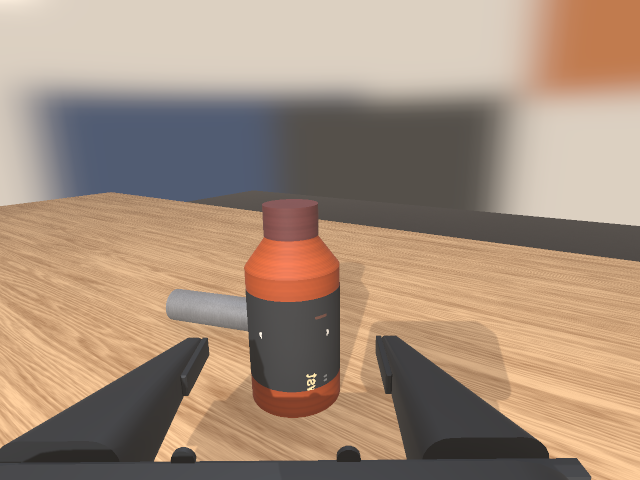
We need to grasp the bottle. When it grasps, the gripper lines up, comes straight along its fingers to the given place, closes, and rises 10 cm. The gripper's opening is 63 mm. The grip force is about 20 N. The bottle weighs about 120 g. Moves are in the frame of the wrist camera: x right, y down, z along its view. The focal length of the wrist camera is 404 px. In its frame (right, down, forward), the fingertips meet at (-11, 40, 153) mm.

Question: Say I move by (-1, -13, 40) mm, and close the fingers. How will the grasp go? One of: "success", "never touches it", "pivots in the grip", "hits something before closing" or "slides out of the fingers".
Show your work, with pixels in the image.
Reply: Open fingertips: (230, 296) and (362, 295)
Their height above the table: 64 mm
Way in: clear.
The fingers overlap it by 5 mm from their tips.
They meet a corner or a slope.
That's too steep for friction to hold.
Answer: slides out of the fingers

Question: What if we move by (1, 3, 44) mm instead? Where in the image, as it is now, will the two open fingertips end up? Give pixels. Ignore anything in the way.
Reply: (236, 327) and (365, 326)

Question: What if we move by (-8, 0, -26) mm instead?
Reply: (160, 367) and (361, 365)
